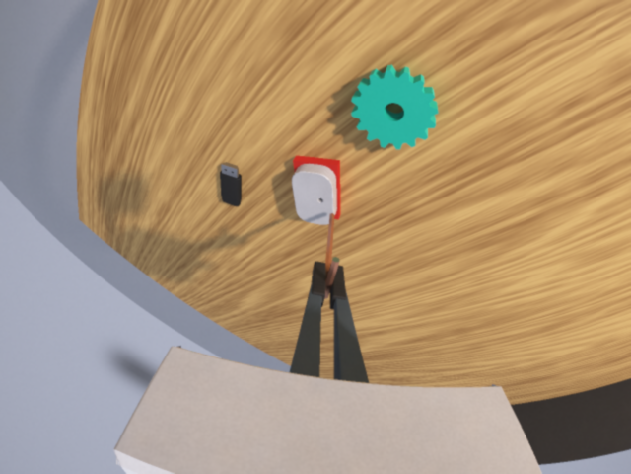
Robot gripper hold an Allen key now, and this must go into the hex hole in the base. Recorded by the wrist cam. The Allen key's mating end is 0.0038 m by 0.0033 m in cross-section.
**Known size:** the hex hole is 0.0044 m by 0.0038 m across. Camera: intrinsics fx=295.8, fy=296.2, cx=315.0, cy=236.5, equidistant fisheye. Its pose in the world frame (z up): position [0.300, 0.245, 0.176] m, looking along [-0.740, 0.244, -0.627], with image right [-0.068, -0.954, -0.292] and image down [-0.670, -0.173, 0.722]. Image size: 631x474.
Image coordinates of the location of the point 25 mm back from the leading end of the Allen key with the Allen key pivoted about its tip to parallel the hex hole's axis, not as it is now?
(321, 241)
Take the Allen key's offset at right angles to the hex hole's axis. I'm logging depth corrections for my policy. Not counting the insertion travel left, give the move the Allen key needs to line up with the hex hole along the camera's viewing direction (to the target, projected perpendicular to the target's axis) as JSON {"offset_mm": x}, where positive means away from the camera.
{"offset_mm": -4.3}
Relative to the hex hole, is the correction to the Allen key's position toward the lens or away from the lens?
Toward the lens
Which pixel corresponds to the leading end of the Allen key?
(332, 215)
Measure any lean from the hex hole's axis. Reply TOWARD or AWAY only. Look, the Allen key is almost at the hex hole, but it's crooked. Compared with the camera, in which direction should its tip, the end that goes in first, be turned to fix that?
TOWARD
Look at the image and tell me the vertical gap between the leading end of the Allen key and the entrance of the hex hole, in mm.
4.5
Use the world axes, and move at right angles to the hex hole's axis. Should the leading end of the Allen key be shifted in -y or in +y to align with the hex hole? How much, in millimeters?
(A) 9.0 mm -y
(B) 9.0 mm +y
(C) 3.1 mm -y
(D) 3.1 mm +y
B
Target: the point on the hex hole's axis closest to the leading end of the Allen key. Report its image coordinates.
(318, 205)
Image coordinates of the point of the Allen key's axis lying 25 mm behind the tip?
(330, 237)
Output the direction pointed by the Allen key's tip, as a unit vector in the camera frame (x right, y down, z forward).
[0.09, -0.62, 0.78]
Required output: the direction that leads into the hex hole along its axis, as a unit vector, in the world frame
[0.00, 0.00, -1.00]
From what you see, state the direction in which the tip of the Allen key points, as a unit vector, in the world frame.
[-0.16, 0.21, -0.96]
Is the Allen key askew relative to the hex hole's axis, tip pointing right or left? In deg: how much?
9 degrees left
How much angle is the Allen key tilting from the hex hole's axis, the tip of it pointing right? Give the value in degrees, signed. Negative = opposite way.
-9
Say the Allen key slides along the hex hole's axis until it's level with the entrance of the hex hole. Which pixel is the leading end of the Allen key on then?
(333, 210)
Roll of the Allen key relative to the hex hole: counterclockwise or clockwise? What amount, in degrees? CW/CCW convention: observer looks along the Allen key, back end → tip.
Hard to tell from this view: somewhere between 29 degrees clockwise and 30 degrees counterclockwise. I'd look again from closer, or from another side.
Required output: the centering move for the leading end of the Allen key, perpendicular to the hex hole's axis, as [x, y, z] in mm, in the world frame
[7.5, 9.0, 0.0]
